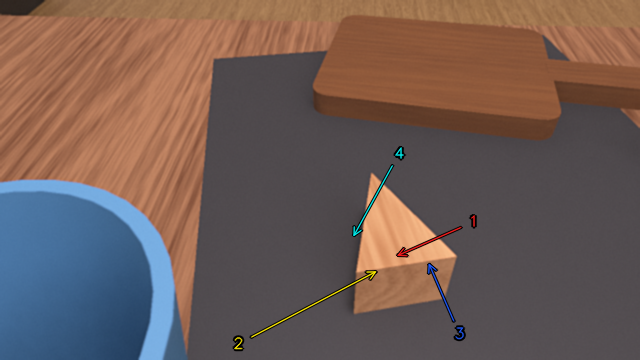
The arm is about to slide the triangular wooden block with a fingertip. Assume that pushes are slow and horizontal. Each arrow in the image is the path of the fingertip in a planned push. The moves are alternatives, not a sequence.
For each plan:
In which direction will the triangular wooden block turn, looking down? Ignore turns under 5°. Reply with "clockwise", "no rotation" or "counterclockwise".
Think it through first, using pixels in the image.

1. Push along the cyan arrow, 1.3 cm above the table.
Center of mass: (390, 252)
Path: (392, 165) to (353, 235)
Looking along the push, its line passes 1.7 cm right of the center of mass.
Pushing on the right turns it counterclockwise.
Answer: counterclockwise

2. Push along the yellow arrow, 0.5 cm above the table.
Center of mass: (390, 252)
Path: (251, 337) to (375, 271)
The line of the push goes through the center of mass.
The fingertip meets that side 41° from head-on, so it slides along it, and the force ends up right of the center of mass.
That turns it counterclockwise.
Answer: counterclockwise
